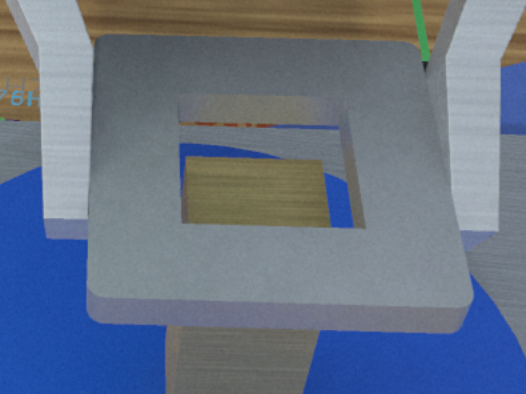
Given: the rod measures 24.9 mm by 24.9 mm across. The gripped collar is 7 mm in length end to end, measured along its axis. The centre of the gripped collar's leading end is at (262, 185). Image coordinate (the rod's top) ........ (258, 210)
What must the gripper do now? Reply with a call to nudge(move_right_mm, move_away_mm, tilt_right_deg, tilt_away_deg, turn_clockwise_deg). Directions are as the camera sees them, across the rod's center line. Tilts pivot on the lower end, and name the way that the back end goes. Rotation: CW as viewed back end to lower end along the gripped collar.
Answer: nudge(0.2, -0.9, 0, 0, 0)

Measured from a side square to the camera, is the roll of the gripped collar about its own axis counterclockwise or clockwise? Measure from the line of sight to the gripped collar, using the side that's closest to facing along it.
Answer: Counterclockwise

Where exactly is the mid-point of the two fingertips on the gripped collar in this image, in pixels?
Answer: (263, 235)

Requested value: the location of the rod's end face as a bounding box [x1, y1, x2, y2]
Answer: [185, 156, 336, 269]

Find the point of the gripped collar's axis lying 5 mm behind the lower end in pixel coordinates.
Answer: (265, 166)

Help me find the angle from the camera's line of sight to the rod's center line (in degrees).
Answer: 40

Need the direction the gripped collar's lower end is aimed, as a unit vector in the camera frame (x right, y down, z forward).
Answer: [0.00, 0.67, 0.75]

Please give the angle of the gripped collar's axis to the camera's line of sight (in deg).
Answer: 41

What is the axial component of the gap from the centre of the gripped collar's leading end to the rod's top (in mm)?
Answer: 5.7

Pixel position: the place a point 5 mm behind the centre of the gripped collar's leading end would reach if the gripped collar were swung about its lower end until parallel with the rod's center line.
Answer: (265, 166)

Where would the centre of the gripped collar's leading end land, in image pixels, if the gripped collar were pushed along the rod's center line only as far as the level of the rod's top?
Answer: (258, 206)

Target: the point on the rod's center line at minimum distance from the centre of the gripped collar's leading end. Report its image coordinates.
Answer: (262, 189)

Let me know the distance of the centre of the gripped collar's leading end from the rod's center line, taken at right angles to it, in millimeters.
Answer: 0.9
